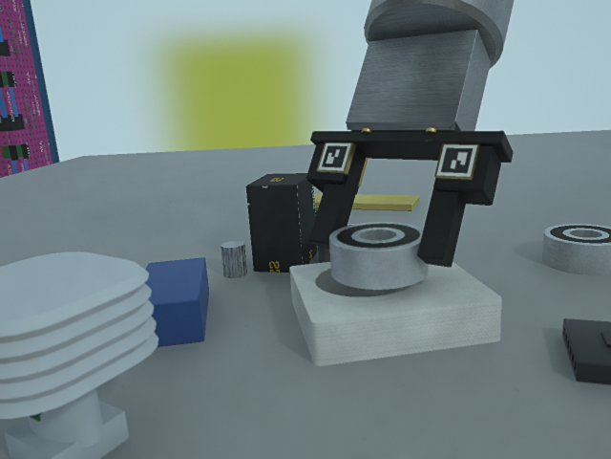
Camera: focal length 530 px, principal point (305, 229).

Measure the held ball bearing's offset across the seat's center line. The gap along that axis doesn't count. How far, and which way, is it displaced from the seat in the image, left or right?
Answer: 8.2 mm right

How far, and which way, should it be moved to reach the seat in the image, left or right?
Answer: 8.2 mm left

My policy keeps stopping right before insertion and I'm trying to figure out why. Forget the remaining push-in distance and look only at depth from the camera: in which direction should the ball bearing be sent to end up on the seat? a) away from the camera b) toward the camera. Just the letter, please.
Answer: a

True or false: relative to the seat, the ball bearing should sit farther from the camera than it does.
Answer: True

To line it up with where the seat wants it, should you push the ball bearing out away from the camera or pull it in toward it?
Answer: Push out
